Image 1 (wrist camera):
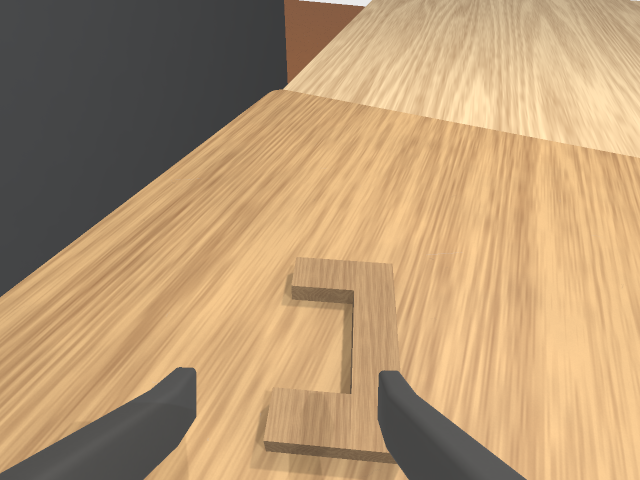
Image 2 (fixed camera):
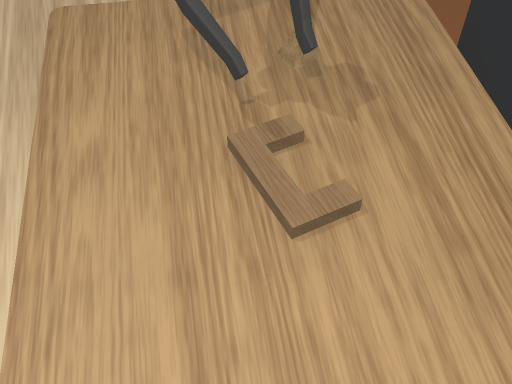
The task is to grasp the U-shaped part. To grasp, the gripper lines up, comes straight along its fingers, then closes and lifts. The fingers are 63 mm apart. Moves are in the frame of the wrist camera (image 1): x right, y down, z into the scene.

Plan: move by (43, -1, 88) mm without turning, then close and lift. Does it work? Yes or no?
Yes

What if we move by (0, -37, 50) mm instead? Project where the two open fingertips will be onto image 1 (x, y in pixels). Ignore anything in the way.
(230, 275) and (362, 277)

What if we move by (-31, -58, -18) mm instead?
(73, 224) and (283, 227)

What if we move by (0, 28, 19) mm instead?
(212, 445) and (370, 447)

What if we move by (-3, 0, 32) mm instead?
(214, 364) and (360, 366)
